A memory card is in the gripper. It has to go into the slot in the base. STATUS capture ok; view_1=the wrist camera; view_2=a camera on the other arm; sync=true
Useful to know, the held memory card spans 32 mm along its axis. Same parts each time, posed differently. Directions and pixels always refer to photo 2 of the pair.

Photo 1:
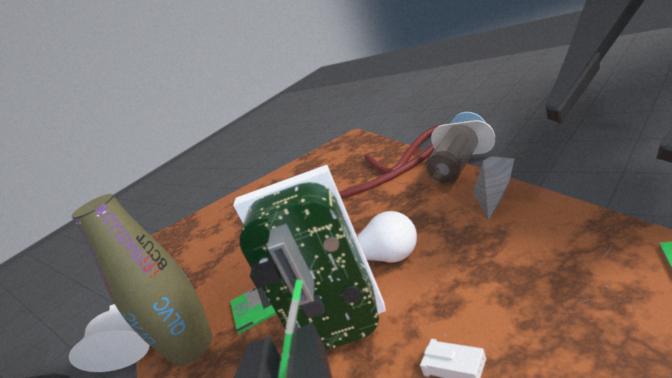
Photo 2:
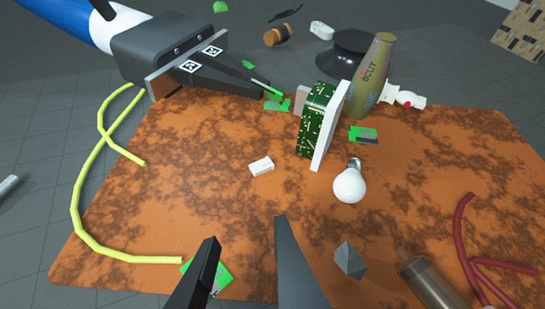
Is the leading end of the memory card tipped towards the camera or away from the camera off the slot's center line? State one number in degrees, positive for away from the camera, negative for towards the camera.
7

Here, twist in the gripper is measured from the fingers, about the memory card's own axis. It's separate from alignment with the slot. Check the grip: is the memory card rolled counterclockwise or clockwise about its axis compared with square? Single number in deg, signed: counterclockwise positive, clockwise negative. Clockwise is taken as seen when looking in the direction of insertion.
-30

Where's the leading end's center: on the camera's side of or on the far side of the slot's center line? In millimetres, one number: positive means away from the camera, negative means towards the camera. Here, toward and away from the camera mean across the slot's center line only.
3

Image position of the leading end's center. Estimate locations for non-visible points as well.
[282, 99]

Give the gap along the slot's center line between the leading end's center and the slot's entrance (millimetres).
14 mm

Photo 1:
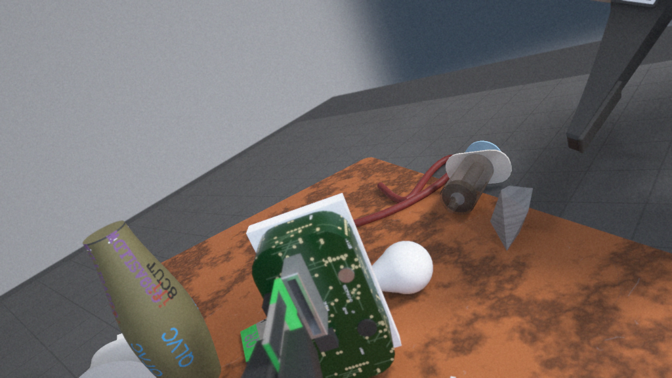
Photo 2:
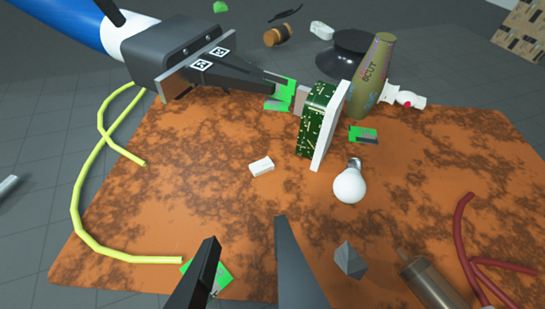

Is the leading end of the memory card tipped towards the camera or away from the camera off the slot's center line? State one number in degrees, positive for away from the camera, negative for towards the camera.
0

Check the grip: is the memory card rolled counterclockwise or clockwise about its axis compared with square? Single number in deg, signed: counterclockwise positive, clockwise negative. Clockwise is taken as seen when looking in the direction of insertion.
0

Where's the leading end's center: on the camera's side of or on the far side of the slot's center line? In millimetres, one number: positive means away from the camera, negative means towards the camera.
0

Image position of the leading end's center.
[294, 92]

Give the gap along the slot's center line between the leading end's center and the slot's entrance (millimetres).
3 mm
